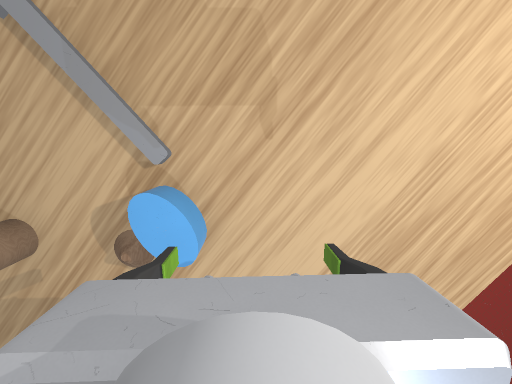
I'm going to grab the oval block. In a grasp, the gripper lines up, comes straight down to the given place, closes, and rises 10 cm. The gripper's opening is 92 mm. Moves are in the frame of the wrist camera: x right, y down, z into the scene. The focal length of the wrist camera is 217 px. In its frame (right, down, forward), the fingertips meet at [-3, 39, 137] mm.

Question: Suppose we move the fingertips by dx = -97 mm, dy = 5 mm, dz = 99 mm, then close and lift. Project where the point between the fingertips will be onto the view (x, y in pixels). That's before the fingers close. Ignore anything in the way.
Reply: [164, 231]

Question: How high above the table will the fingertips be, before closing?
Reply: 21 mm

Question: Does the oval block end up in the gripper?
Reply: Yes

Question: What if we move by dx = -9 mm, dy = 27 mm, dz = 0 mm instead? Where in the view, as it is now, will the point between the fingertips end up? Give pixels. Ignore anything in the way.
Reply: [237, 296]

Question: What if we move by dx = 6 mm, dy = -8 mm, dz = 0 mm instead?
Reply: [261, 241]
